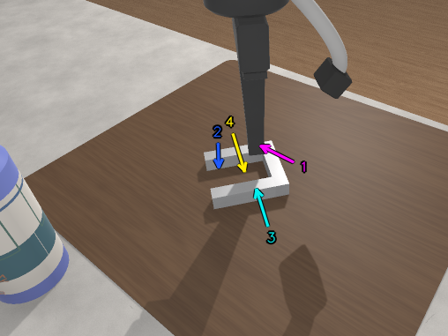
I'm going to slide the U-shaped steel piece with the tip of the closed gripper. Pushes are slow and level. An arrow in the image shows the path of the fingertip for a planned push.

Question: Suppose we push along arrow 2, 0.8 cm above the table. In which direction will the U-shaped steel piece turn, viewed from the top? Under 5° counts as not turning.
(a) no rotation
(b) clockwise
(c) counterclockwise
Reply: c
